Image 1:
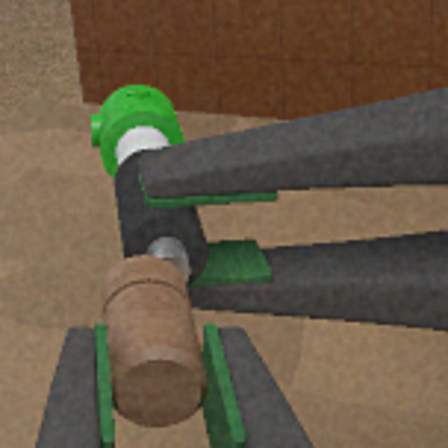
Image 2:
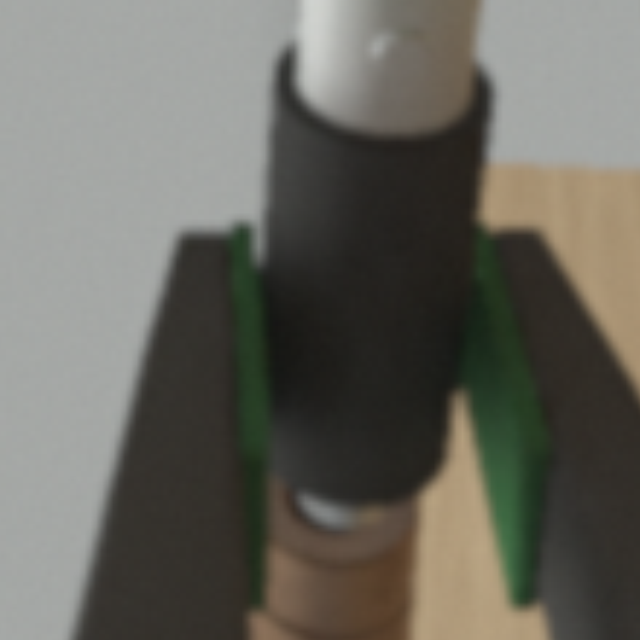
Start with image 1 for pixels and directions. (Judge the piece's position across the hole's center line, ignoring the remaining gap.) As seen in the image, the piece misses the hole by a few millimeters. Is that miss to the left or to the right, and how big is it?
To the right, 5 mm
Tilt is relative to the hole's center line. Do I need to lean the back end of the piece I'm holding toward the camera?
Yes.
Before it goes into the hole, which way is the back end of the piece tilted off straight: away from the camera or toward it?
The back end is tilted 2° away from the camera.
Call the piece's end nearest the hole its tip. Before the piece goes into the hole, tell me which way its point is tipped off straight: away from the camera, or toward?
Toward
